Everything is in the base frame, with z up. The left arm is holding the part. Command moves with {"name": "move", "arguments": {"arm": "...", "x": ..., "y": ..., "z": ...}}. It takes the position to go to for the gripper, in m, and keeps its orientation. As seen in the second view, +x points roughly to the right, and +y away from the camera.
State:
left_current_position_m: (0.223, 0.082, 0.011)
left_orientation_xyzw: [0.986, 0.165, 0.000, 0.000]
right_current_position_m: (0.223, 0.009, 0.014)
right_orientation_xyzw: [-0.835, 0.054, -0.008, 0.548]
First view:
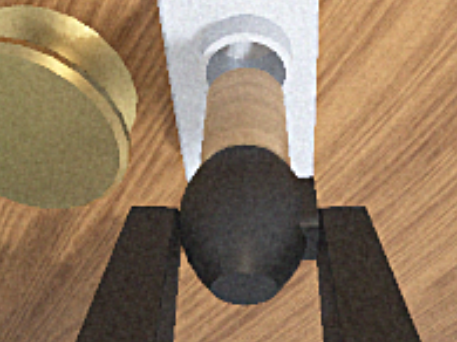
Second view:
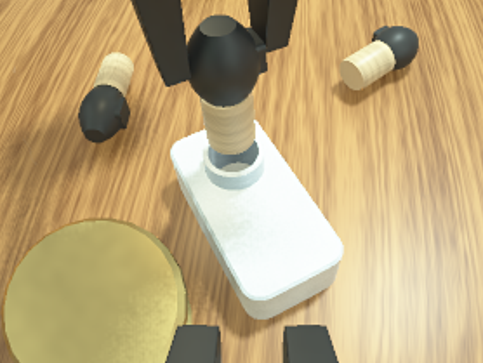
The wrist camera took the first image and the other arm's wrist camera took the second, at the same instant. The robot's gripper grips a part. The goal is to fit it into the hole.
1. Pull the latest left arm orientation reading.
[0.986, 0.165, 0.000, 0.000]
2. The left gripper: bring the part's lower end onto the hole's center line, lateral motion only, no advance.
{"name": "move", "arguments": {"arm": "left", "x": 0.223, "y": 0.082, "z": 0.011}}
